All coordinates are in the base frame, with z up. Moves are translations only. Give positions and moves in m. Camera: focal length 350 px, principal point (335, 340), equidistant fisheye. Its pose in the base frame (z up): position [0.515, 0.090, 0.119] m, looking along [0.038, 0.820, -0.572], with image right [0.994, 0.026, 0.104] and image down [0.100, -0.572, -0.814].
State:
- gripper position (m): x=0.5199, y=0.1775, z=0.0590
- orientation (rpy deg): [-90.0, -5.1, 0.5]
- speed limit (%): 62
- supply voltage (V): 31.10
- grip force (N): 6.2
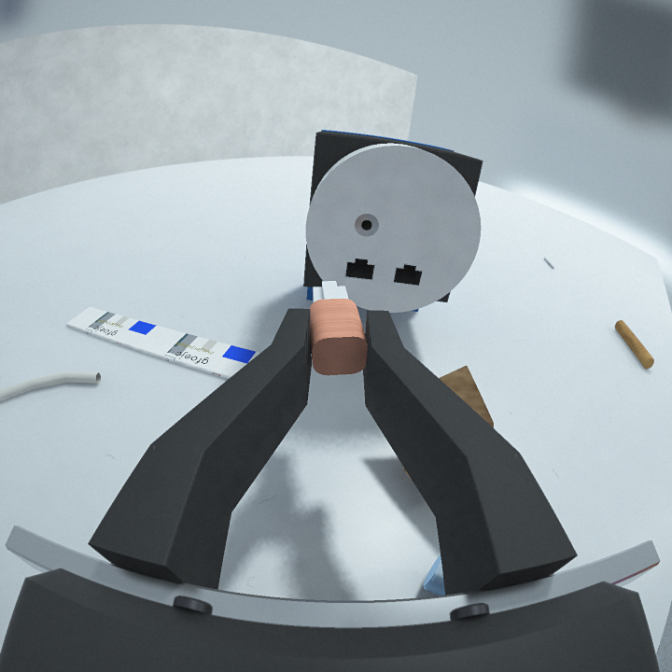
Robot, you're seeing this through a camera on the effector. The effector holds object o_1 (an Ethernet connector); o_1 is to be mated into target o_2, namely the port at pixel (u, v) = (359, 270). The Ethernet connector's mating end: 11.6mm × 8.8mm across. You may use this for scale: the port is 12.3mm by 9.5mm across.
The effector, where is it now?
x=0.5199, y=0.1775, z=0.0590

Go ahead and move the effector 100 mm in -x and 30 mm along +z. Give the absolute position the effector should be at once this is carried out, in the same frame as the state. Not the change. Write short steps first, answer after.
Now at x=0.5199, y=0.1775, z=0.0590
Move by x=-0.1000, y=0.0000, z=0.0300
x: 0.5199 - 0.1000 = 0.4199
y: 0.1775 + 0.0000 = 0.1775
z: 0.0590 + 0.0300 = 0.0890
Answer: x=0.4199, y=0.1775, z=0.0890
